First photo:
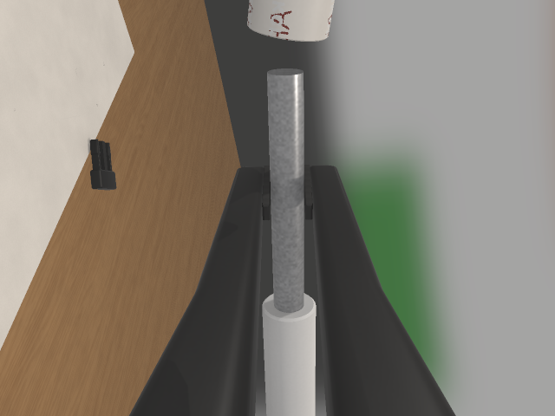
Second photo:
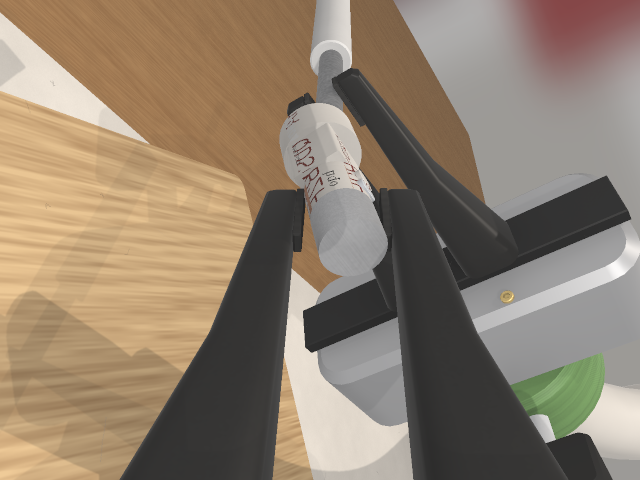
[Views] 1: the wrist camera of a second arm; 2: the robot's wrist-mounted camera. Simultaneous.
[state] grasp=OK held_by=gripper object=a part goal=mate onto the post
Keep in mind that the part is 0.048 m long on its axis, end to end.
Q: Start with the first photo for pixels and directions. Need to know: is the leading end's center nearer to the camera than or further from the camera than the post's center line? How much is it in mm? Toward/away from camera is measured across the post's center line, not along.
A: Further, 6.5 mm
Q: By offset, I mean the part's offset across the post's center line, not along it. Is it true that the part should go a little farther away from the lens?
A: No
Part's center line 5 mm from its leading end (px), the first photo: (290, 8)
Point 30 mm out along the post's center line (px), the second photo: (325, 204)
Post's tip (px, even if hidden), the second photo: (327, 144)
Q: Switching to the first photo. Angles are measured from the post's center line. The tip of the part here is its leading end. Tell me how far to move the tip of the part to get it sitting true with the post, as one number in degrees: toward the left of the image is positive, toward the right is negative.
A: -9°
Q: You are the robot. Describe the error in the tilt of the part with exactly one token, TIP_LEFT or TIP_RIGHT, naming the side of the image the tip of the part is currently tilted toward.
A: TIP_LEFT
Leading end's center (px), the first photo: (287, 30)
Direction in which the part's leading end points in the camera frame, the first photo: [-0.13, 0.86, 0.50]
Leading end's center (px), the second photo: (316, 137)
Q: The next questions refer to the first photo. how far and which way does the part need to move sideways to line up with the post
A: 0.7 mm left
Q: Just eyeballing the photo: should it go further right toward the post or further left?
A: It should go further left.
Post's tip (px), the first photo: (285, 71)
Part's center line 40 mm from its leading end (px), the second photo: (345, 226)
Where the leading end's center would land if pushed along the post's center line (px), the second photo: (317, 123)
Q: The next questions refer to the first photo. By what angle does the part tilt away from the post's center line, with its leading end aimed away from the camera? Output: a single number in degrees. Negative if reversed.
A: +5
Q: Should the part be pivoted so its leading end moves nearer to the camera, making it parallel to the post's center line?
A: Yes
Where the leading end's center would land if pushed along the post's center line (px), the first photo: (288, 66)
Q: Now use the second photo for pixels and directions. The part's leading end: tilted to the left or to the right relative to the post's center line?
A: Left
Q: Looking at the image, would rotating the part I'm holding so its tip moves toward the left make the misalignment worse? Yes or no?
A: Yes
